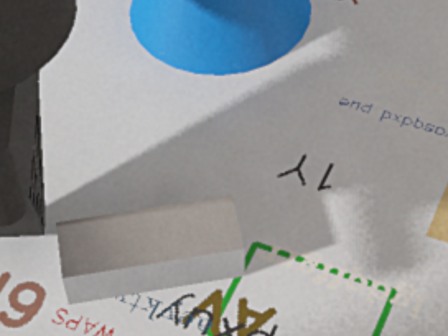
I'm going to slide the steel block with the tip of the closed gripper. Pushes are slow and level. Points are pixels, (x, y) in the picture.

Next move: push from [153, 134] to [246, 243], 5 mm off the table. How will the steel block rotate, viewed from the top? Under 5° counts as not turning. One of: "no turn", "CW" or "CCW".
CW
